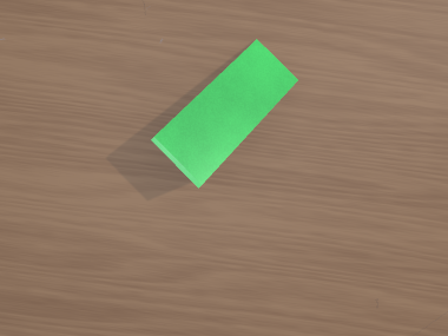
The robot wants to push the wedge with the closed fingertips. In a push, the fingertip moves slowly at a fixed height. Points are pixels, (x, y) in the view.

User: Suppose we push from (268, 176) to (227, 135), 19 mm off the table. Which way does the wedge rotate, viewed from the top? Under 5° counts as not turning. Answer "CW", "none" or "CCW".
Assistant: none
